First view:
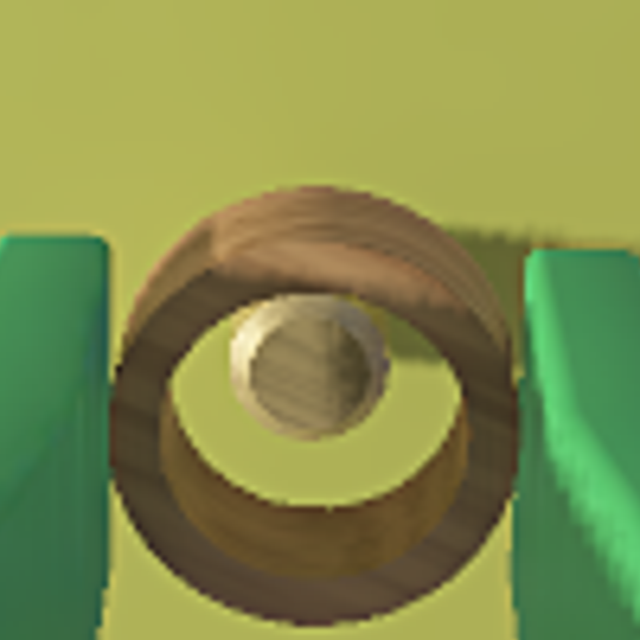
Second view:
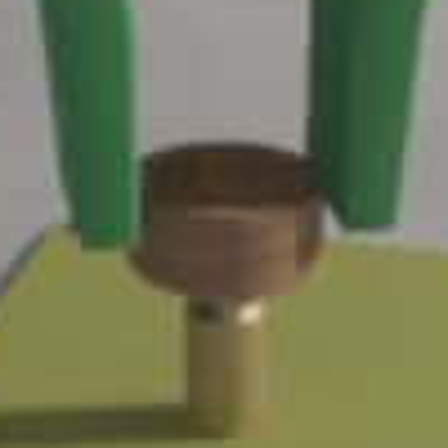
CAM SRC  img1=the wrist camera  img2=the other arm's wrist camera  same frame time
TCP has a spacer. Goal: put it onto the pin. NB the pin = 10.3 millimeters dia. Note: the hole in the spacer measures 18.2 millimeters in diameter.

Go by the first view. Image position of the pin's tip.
[309, 374]
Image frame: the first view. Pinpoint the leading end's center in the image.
[316, 372]
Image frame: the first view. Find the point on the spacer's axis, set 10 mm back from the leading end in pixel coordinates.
[314, 434]
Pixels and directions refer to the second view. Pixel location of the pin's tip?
[224, 297]
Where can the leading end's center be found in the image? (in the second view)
[225, 258]
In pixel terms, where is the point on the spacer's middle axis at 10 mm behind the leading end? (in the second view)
[226, 183]
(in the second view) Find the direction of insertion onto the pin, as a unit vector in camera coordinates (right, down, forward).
[-0.04, 0.87, 0.50]
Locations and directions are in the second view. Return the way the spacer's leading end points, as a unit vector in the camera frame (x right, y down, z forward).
[-0.05, 0.87, 0.50]
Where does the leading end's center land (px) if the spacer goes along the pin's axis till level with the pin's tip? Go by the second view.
[225, 307]
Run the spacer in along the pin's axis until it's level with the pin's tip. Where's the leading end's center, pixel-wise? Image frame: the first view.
[317, 334]
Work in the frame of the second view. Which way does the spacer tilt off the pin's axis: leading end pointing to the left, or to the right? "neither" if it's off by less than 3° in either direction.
neither
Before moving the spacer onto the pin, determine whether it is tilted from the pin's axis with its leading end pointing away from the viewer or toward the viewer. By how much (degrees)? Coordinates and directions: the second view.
0°
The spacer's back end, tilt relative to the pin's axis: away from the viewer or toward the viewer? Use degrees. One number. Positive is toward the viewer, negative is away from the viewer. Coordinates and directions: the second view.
0
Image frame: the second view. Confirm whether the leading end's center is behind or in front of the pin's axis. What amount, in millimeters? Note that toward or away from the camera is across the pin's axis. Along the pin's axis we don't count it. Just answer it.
2.8 mm in front
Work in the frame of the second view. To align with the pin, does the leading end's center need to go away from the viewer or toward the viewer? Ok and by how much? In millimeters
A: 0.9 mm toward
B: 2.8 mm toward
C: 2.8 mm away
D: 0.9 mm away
C
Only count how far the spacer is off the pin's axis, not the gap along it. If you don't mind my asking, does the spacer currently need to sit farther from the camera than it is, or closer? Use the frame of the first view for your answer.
farther
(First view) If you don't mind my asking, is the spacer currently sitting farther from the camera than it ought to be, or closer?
closer
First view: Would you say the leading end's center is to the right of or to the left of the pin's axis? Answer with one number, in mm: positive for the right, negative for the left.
0.5
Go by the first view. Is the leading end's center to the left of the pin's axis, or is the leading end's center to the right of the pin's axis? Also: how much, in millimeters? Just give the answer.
0.5 mm right
